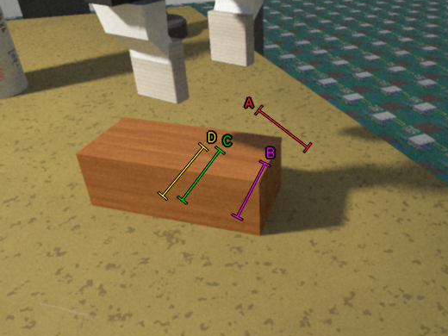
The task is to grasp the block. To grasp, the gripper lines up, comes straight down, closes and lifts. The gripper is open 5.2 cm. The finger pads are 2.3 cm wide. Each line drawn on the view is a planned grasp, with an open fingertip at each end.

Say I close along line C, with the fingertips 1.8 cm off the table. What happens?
It's held firmly, and lifts cleanly.
